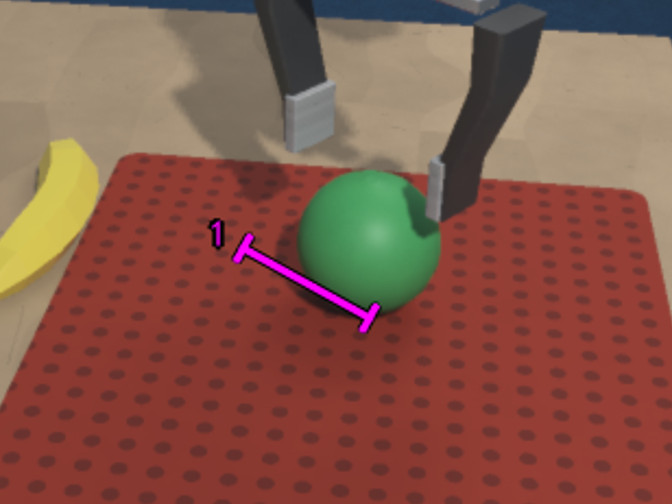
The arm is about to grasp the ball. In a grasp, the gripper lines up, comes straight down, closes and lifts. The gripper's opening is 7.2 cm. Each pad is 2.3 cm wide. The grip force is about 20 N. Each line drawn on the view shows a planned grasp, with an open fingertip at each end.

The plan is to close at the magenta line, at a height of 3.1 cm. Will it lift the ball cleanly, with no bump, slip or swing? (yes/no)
no
